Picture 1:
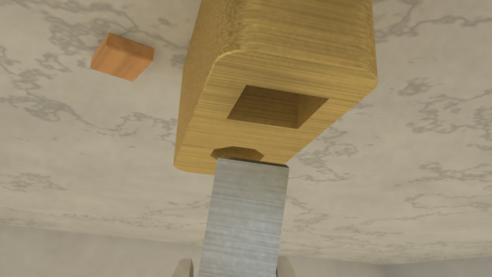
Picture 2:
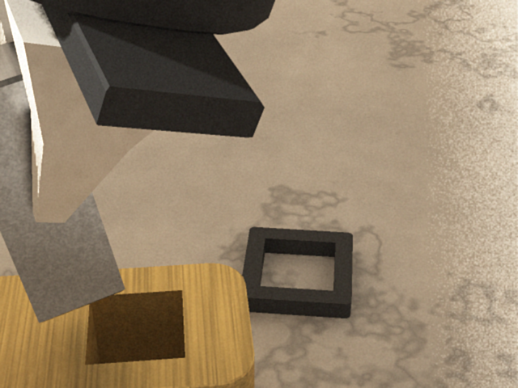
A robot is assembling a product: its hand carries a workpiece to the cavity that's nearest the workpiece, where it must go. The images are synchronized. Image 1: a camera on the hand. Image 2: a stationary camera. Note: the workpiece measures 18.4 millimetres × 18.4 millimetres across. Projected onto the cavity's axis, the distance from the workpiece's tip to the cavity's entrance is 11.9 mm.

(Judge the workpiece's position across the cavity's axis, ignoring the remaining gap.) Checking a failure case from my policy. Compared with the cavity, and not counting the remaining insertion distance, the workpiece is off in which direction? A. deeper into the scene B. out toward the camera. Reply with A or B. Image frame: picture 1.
A

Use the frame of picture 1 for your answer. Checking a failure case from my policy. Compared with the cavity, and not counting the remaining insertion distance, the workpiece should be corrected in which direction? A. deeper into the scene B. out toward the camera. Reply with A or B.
B

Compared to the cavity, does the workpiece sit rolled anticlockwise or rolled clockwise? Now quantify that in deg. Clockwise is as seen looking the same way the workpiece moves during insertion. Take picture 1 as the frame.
anticlockwise, 17°

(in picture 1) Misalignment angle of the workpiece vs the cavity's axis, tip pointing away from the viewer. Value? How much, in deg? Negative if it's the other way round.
-9

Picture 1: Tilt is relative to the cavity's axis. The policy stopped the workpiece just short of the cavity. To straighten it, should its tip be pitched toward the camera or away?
Its tip should be pitched away from the camera.

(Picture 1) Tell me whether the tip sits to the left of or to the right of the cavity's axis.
left

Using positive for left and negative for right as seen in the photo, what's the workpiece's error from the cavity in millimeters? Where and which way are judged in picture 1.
+5.0 mm

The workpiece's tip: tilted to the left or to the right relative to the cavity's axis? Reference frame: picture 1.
right
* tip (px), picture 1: (254, 165)
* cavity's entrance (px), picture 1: (274, 109)
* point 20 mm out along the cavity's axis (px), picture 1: (273, 183)
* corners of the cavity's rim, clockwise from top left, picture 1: (246, 84), (329, 98), (297, 129), (226, 118)
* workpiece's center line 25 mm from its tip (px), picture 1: (240, 258)
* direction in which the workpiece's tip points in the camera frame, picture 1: [0.15, -0.97, 0.21]
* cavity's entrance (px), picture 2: (135, 325)
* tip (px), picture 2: (74, 284)
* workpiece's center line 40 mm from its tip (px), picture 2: (12, 123)
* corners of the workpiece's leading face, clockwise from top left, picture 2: (29, 277), (102, 250), (121, 291), (43, 322)
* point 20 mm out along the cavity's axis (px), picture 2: (128, 256)
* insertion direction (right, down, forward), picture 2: [0.00, 0.80, 0.60]
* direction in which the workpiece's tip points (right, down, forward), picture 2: [0.18, 0.82, 0.55]
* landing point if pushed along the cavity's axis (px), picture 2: (80, 324)
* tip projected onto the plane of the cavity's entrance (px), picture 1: (255, 125)
